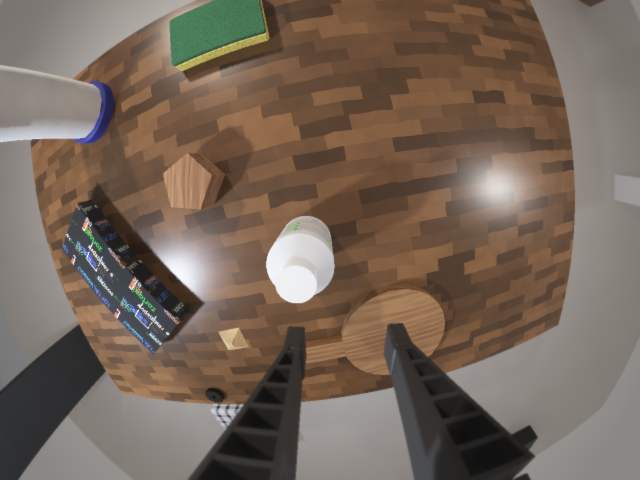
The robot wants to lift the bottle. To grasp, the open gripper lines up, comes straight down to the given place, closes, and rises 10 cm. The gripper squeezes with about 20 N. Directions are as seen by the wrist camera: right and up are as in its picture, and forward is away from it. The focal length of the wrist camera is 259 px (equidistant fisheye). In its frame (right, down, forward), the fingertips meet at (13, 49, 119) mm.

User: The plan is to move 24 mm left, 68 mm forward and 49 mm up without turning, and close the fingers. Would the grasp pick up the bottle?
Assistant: No.

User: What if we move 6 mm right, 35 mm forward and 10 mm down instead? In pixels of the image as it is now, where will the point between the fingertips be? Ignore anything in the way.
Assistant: (349, 334)

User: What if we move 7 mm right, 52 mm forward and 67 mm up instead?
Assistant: (349, 213)
